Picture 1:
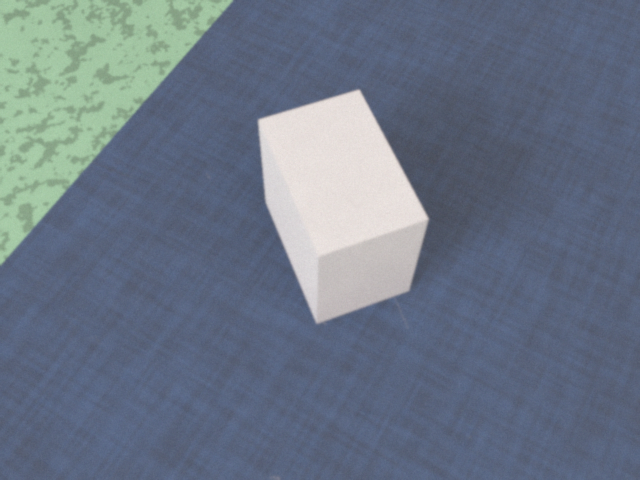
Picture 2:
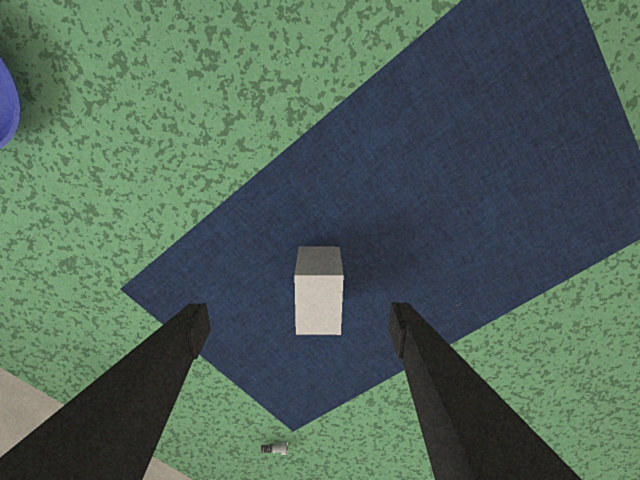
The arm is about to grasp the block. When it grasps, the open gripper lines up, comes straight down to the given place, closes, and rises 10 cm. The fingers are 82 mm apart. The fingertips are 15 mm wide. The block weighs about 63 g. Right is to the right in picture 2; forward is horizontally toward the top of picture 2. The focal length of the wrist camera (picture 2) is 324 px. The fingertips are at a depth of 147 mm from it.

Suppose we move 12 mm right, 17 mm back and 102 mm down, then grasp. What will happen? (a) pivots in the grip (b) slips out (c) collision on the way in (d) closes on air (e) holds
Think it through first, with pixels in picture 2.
Open fingertips: [269, 252] and [376, 251]
Their height above the table: 6 mm
Way in: clear.
The fingers overlap it by 39 mm from their tips.
Width at the pads: 32 mm
Once gripped, the pads press on it head-on.
Weight: about 63 g
Center of mass: [318, 288], 22 mm horizontally from the middle of where it's gripped
The pads can hold that.
Answer: e

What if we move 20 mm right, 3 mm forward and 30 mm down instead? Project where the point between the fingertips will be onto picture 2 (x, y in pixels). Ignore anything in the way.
[338, 277]

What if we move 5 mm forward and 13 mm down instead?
[300, 290]

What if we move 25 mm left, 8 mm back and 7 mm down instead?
[248, 319]

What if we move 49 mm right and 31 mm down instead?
[393, 281]
